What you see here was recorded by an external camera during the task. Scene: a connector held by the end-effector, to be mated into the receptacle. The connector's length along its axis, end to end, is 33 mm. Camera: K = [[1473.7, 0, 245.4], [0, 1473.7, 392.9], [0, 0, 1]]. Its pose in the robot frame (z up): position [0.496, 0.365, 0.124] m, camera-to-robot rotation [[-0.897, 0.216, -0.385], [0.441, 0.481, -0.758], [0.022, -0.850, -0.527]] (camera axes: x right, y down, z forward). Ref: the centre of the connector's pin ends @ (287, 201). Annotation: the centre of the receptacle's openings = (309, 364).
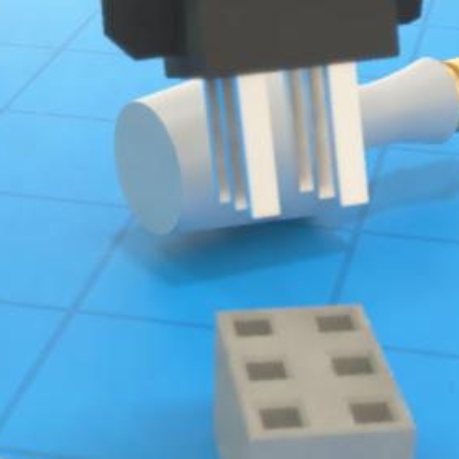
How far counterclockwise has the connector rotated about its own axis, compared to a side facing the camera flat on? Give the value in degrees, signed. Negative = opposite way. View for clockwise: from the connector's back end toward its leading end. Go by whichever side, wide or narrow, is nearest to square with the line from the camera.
12
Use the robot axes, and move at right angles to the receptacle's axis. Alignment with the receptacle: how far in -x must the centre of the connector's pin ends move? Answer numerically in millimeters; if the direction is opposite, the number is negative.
-4.2
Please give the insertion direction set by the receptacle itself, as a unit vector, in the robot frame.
[0.00, 0.00, -1.00]
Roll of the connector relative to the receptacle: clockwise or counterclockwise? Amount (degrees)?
4° counterclockwise
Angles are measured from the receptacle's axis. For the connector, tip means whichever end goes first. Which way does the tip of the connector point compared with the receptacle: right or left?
Right
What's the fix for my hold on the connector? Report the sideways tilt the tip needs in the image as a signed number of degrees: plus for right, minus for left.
-9°
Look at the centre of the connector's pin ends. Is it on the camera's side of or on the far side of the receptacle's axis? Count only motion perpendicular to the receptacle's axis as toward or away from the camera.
far side
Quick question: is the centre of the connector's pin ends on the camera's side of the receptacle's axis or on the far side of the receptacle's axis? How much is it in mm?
15.9 mm to the far side
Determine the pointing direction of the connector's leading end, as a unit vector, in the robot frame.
[0.02, 0.34, -0.94]
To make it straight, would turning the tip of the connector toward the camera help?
No
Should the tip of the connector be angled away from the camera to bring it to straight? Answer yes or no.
yes
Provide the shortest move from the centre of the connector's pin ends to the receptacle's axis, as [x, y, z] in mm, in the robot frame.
[4.2, 15.9, 0.0]
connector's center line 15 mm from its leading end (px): (276, 92)
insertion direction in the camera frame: [-0.02, 0.85, 0.53]
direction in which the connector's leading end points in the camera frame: [0.11, 0.97, 0.23]
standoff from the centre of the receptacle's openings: 17.0 mm
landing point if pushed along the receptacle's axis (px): (283, 308)
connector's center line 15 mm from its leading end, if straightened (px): (292, 99)
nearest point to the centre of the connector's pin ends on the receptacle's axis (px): (315, 253)
